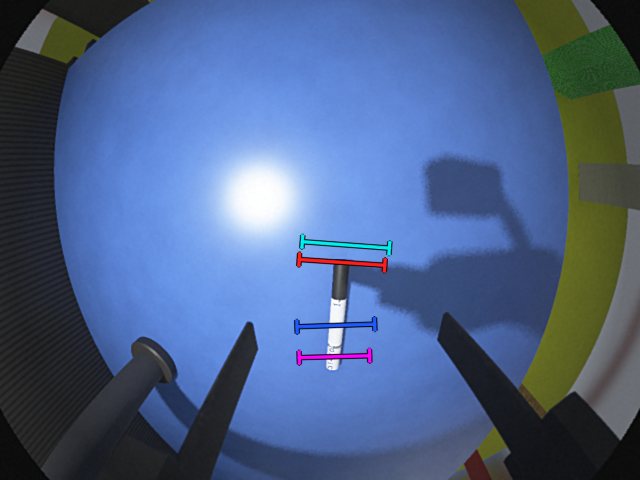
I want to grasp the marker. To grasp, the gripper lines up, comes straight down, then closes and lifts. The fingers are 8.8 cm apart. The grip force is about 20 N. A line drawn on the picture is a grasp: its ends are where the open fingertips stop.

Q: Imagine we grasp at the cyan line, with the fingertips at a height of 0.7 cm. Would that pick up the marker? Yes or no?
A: No
